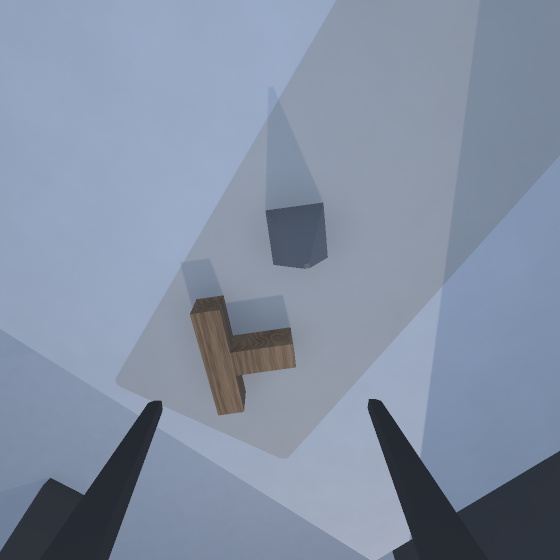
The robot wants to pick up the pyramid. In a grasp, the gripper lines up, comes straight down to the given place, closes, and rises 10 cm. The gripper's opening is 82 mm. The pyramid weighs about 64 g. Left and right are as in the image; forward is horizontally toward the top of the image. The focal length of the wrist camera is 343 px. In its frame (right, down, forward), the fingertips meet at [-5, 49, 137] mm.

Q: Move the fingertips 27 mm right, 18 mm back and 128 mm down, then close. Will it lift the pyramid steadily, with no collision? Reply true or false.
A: false

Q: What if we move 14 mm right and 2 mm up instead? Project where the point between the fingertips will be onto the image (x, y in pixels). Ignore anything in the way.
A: [300, 407]

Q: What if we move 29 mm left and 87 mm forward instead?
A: [162, 176]
